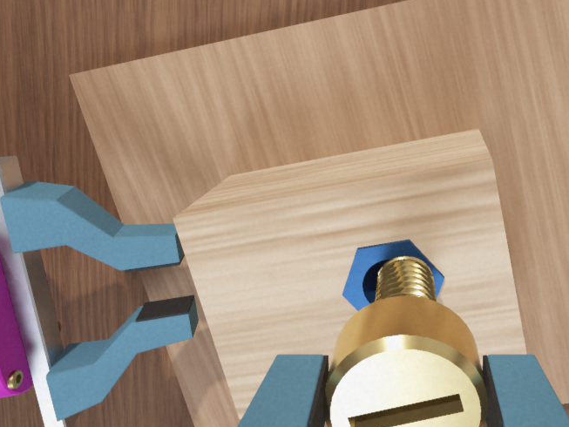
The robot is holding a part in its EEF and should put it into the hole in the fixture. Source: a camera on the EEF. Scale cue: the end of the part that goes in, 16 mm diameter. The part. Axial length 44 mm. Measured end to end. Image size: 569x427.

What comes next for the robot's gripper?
Swing the part's tail end 3° left, pivoting on its tip. Move the part 3 mm left and 4 mm away from the camera. Then push it straight in.
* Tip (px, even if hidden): [405, 280]
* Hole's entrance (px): [392, 286]
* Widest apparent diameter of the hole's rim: 61 px
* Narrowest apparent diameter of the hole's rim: 54 px
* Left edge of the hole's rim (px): [362, 282]
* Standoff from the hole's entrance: 2 mm
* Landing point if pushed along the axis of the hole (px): [406, 275]
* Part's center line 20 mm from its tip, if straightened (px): [400, 327]
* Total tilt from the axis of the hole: 3°
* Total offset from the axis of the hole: 5 mm
